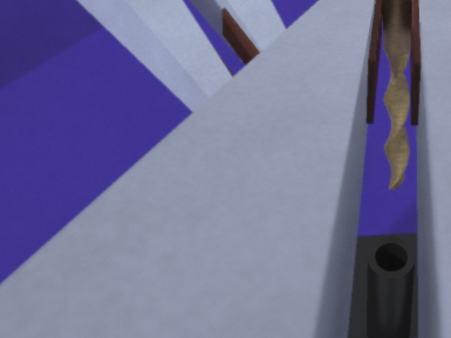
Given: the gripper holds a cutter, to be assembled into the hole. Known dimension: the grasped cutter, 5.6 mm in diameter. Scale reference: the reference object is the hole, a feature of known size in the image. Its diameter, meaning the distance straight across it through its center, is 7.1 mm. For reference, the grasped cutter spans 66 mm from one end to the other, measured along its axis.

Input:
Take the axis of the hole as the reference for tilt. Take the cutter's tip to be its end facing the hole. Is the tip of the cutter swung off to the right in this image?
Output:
Yes.
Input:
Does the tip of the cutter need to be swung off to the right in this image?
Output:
No.
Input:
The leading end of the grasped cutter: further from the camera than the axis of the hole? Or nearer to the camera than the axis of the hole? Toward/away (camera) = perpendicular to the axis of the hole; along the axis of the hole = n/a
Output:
Further
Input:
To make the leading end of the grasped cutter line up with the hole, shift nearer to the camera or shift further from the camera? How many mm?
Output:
13.8 mm nearer
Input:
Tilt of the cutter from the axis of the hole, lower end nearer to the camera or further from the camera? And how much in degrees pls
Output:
2° nearer
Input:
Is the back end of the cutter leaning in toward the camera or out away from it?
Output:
away
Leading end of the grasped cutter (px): (396, 181)
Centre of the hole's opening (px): (391, 257)
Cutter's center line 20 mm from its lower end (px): (396, 112)
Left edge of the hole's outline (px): (375, 256)
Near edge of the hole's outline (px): (390, 271)
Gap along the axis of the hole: 7.9 mm
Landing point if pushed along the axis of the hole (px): (395, 205)
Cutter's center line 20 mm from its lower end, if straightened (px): (399, 115)
